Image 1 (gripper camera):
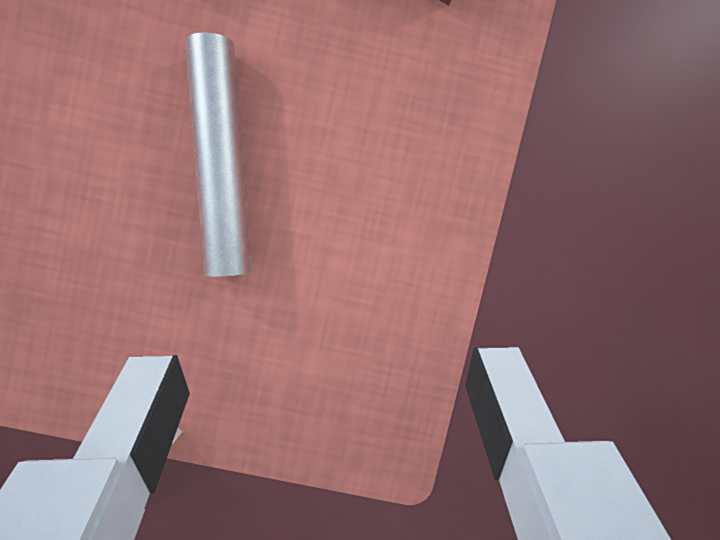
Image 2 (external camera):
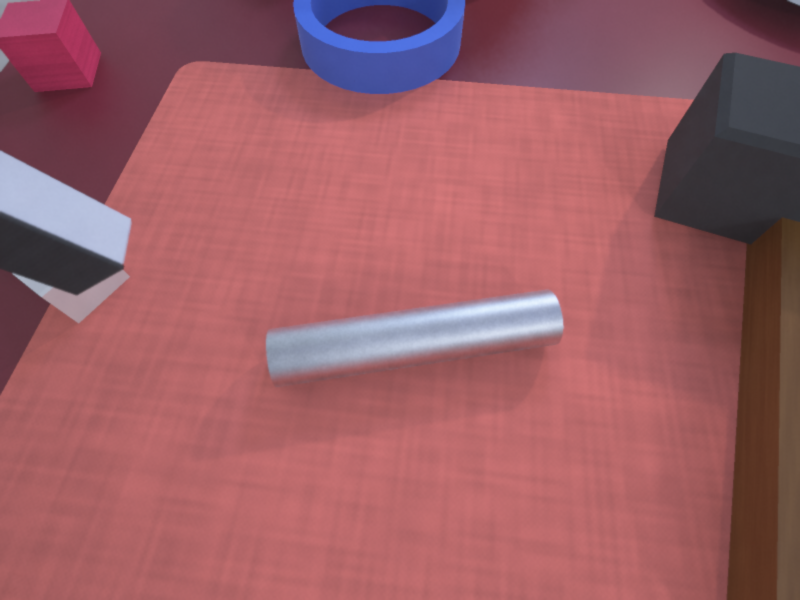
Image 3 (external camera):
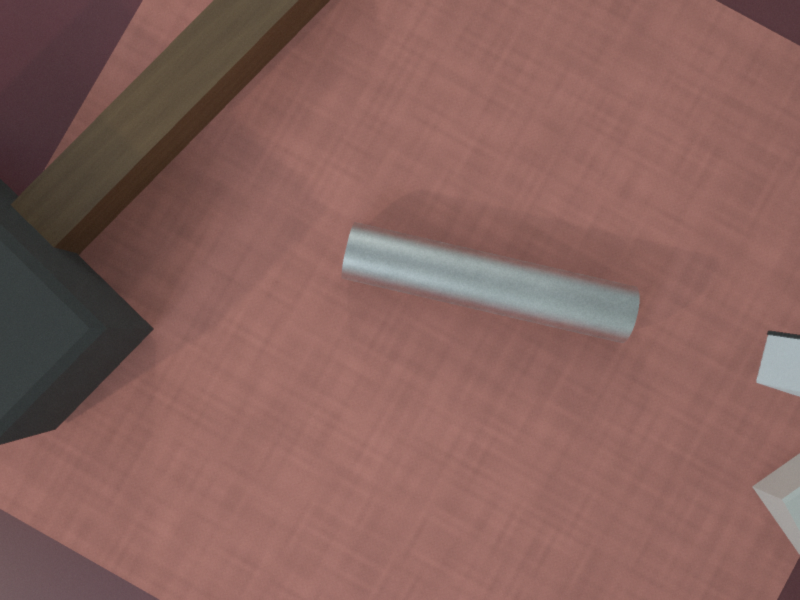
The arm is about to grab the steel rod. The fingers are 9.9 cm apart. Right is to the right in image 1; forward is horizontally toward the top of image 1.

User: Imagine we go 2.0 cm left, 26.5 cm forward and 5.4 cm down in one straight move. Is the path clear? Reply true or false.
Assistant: false
